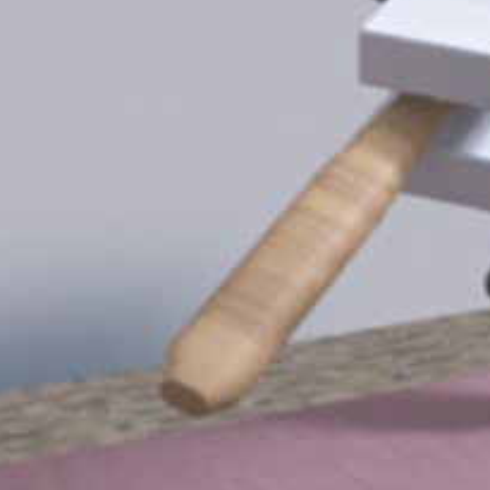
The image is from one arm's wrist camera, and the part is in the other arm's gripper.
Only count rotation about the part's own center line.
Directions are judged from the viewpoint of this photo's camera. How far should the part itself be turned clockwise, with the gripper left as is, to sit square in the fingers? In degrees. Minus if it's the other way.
-16
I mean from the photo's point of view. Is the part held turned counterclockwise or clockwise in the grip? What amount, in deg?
Clockwise, 16°
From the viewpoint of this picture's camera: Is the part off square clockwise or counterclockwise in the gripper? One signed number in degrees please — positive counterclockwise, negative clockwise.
-16
